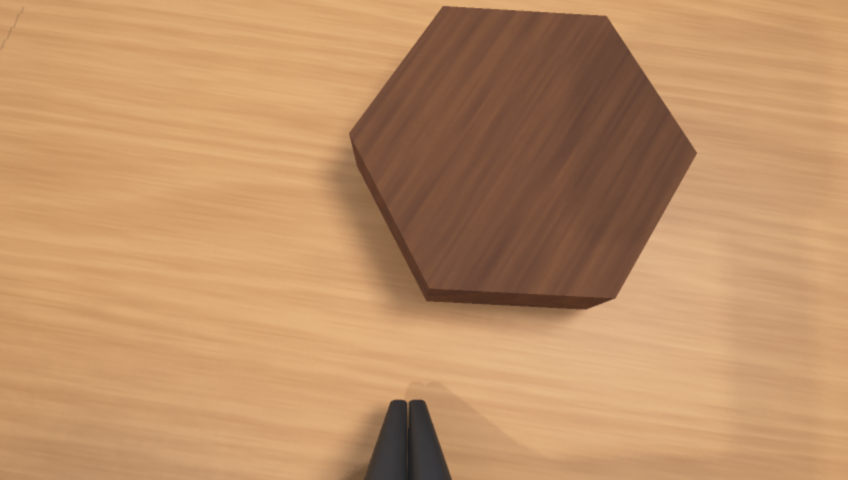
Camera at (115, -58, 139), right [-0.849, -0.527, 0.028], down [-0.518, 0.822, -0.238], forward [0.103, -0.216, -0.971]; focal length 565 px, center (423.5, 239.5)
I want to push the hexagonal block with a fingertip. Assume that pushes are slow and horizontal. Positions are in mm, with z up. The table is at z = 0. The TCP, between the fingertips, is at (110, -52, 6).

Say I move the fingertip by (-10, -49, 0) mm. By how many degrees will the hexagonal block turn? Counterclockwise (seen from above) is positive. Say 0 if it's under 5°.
16

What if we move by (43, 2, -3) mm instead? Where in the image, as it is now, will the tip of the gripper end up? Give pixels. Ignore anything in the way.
(251, 324)

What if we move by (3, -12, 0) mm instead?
(426, 362)
